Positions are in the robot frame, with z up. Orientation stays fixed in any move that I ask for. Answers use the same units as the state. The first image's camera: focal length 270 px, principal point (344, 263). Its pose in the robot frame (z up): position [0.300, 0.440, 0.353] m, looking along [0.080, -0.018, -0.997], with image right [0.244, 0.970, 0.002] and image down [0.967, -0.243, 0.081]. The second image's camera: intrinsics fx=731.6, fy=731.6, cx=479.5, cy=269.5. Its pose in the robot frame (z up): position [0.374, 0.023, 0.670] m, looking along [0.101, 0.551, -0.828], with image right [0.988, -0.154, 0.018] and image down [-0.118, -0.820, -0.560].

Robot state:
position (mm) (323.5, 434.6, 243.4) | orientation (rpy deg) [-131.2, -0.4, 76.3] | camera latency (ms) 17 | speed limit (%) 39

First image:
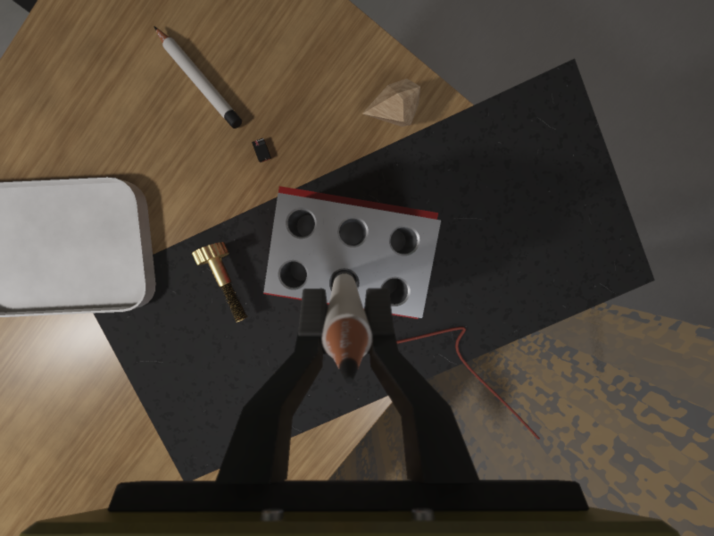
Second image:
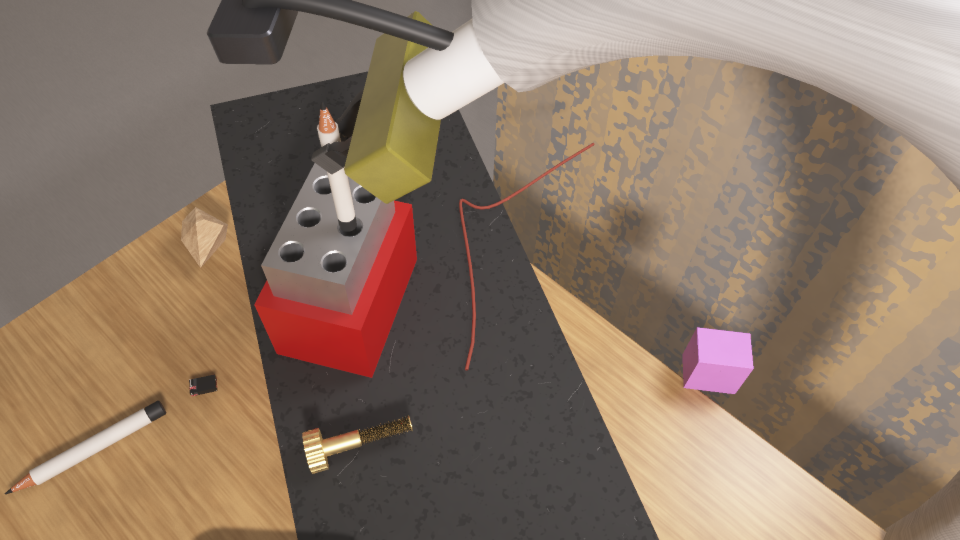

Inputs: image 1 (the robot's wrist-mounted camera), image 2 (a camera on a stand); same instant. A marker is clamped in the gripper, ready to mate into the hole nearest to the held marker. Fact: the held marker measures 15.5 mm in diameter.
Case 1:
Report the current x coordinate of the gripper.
323.5 mm

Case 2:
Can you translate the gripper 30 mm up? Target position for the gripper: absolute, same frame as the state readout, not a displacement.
(323.5, 434.6, 273.4)
